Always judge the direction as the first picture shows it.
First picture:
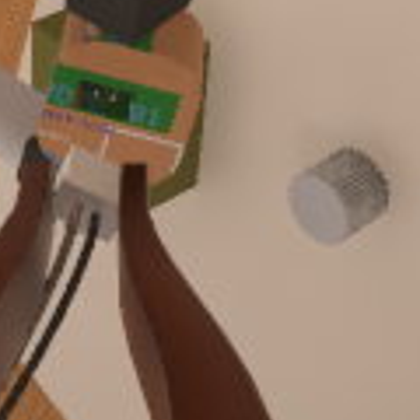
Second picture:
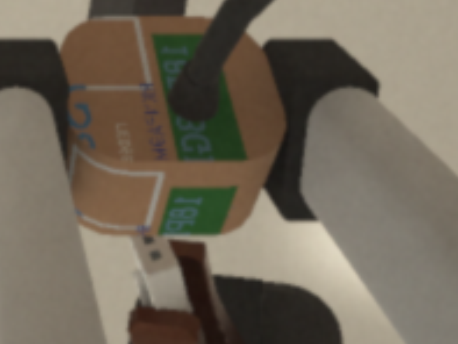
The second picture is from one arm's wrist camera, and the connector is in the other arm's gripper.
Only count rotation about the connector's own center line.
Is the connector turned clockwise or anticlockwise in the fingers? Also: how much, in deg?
28.3 deg clockwise
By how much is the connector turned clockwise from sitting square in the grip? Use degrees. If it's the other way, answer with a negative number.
28.3
